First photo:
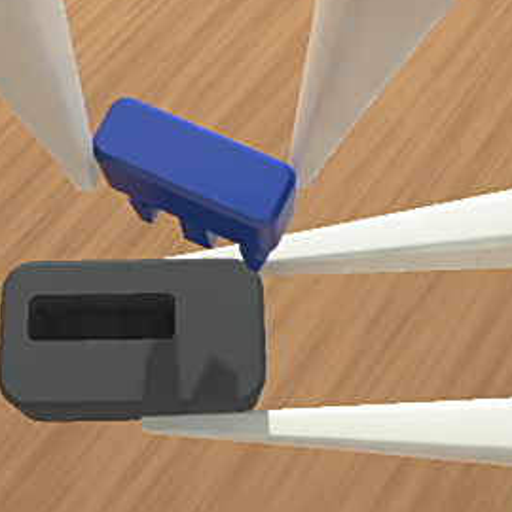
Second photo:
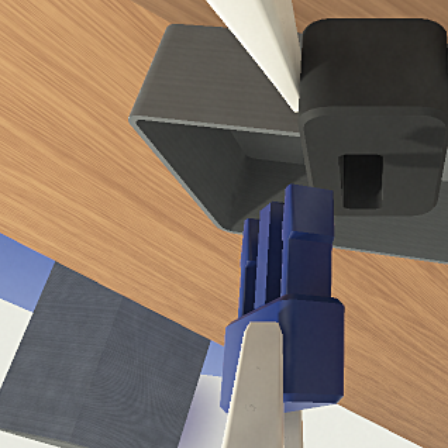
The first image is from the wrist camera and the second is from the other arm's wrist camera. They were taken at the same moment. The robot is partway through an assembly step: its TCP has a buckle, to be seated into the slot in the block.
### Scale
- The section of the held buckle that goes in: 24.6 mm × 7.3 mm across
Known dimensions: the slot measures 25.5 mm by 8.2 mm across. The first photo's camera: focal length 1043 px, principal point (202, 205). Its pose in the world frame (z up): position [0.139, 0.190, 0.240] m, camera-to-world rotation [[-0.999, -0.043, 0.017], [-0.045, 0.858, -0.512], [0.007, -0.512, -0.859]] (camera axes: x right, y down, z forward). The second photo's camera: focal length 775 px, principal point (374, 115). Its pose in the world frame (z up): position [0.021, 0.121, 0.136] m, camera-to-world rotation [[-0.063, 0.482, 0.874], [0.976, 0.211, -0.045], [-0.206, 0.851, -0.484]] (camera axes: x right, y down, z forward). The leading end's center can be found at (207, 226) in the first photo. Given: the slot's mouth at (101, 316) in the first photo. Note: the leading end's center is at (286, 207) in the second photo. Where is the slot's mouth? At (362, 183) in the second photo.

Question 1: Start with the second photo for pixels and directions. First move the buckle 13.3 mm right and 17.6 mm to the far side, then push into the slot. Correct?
Not yet. Swing the buckle's rear end 5 degrees to the near side, pivoting on its leading end. Roll it 27 degrees counterclockwise, as seen from its rear end. Then make that move, and slide it straight in.
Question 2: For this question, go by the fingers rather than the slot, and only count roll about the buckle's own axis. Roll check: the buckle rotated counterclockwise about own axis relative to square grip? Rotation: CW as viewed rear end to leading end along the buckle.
no
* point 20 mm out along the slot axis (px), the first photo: (90, 288)
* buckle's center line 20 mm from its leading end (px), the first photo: (197, 186)
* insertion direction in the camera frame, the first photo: [0.00, 0.32, 0.95]
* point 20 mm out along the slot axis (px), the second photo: (361, 284)
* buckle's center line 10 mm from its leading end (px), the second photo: (283, 267)
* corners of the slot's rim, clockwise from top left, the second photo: (338, 154), (383, 154), (382, 208), (343, 208)
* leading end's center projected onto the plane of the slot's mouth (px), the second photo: (290, 139)
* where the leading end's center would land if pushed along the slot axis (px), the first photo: (207, 248)
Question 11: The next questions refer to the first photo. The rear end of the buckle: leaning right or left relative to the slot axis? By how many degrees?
5 degrees left
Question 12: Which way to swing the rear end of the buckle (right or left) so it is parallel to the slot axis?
right
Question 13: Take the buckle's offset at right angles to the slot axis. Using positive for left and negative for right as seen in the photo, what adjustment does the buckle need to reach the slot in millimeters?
+18.2 mm
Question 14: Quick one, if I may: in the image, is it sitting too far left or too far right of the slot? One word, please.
right
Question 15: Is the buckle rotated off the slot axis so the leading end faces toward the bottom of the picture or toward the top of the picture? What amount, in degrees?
0 degrees
